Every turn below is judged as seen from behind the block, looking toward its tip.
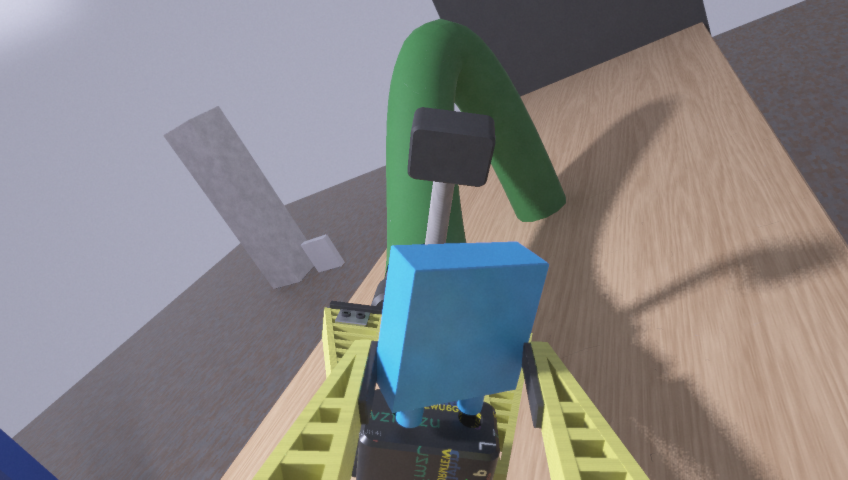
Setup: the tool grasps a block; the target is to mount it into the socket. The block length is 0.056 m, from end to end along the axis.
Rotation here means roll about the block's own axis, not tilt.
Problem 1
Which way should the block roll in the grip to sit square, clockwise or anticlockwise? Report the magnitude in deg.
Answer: Clockwise, 27.2°
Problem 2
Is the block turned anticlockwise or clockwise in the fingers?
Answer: Anticlockwise
